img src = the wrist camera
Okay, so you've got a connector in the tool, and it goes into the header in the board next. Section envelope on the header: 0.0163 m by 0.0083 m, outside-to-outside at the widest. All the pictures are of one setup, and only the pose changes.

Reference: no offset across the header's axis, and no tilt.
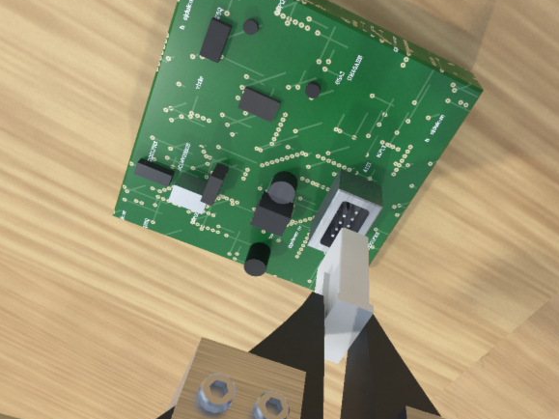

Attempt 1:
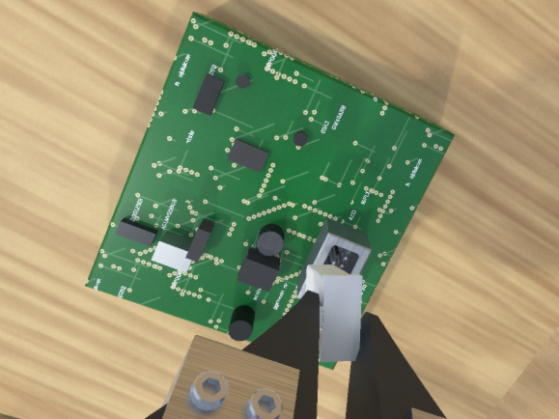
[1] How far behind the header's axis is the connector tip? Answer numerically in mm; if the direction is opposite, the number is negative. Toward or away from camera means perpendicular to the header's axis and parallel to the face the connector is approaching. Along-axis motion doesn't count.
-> +0.6
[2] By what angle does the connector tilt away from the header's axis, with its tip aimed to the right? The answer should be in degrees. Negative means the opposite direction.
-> -10
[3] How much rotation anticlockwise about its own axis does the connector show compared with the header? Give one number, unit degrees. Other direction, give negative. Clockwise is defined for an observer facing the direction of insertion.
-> +19
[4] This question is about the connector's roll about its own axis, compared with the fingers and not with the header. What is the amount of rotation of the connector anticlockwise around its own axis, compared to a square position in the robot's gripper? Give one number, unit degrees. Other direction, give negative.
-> +19
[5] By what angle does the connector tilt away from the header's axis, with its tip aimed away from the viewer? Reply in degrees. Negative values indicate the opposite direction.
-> +19
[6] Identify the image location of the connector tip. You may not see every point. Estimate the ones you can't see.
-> [319, 295]

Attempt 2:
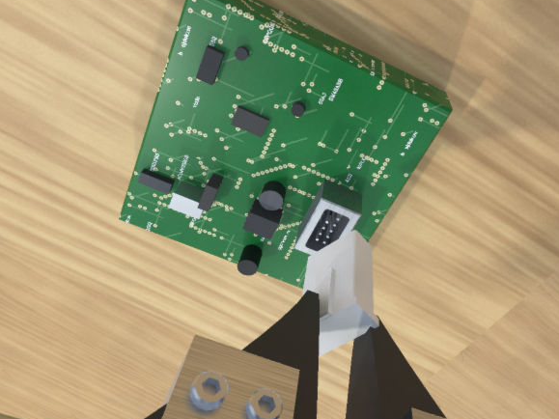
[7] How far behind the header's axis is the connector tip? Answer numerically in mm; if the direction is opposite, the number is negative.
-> -10.7
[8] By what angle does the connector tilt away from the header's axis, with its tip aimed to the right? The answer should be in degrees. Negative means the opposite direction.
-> -1
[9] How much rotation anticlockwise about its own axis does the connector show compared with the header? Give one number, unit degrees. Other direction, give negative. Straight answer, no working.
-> -28
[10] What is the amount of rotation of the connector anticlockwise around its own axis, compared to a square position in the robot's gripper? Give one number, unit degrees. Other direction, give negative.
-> -28
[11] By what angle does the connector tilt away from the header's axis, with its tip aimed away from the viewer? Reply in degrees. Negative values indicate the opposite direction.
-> +1
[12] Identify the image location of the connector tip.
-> [339, 252]

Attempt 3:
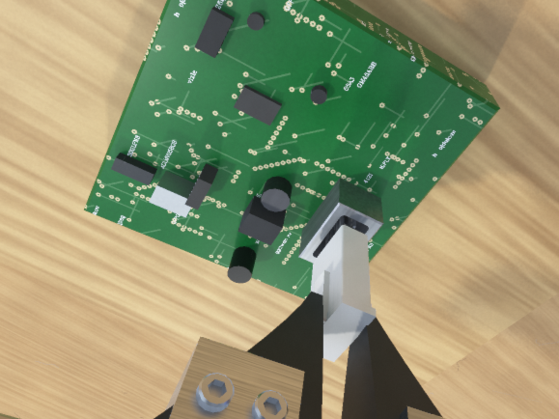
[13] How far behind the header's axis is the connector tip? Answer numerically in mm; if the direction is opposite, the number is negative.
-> 0.0
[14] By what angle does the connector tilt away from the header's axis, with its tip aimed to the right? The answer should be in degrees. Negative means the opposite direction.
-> 0
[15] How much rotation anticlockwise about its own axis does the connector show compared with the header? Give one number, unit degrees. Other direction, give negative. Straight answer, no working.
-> 0
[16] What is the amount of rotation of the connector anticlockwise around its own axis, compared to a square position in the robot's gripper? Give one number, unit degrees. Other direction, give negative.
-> -5
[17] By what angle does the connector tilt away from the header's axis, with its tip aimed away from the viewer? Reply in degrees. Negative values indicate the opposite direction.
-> 0
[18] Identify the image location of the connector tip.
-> [339, 249]

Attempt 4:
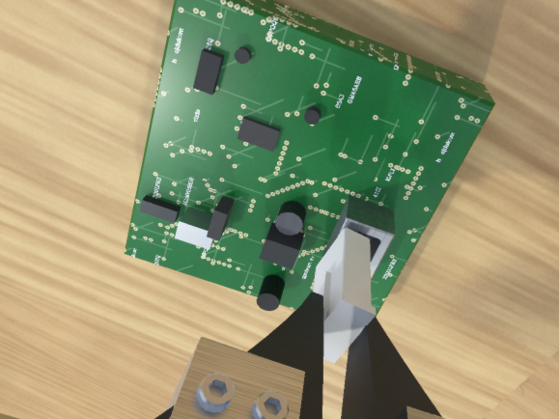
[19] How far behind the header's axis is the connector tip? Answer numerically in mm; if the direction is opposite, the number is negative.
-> -2.2
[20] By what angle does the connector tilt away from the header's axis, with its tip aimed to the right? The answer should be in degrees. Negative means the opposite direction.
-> -2
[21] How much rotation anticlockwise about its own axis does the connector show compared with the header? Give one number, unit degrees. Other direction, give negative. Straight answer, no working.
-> -10
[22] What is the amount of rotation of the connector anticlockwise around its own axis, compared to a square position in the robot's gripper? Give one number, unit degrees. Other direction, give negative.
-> -5
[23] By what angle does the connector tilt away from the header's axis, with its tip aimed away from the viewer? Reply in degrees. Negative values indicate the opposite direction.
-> -1
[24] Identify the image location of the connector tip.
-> [342, 253]

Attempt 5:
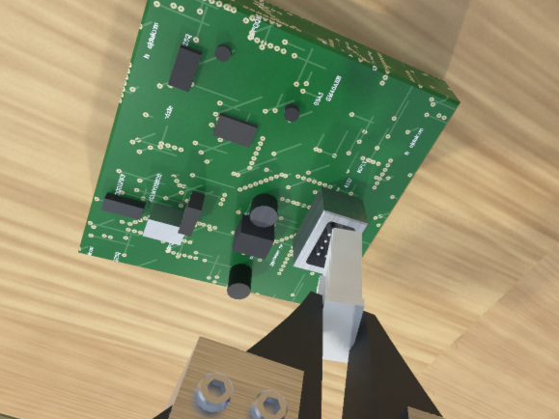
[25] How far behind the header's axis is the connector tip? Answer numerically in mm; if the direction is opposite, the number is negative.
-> -4.6
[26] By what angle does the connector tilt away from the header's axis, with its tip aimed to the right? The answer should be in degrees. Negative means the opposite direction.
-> +8
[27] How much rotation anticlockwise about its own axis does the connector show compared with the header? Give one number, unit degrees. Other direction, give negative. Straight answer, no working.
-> +15
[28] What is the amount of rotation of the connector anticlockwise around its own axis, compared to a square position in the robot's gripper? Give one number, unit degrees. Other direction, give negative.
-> +15
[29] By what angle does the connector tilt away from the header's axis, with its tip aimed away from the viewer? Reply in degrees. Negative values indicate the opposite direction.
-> +4
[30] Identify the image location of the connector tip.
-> [342, 253]

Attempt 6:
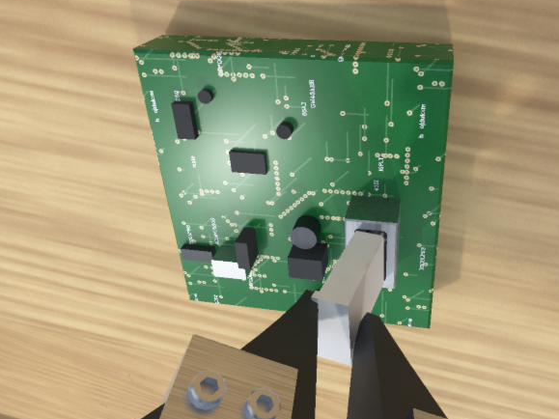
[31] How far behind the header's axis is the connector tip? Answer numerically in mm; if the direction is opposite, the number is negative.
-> -0.2
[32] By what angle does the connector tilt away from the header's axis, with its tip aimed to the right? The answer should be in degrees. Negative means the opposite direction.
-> +11
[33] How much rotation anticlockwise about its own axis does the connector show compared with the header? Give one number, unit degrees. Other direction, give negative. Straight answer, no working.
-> +1
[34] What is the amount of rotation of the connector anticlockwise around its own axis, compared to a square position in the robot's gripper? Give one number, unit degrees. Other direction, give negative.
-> +29
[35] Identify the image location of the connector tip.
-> [369, 257]

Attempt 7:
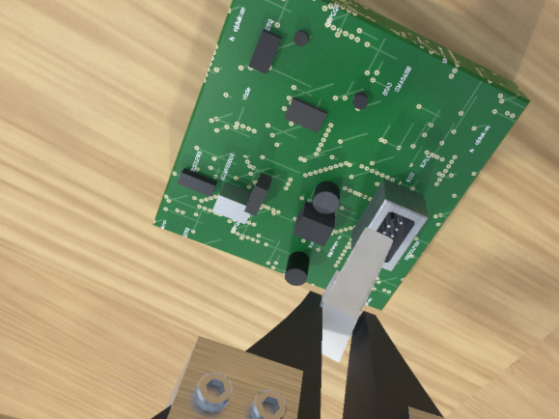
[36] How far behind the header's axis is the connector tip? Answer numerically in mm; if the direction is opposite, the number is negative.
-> -4.2
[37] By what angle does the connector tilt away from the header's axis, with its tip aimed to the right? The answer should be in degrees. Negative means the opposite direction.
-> +21
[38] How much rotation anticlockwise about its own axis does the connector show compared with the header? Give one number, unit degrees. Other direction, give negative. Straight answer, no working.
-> +10
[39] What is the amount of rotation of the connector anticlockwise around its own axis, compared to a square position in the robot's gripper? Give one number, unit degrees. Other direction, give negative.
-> +12
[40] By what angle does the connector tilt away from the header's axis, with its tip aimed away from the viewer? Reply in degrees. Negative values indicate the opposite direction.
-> -3
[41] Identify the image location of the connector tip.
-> [371, 252]
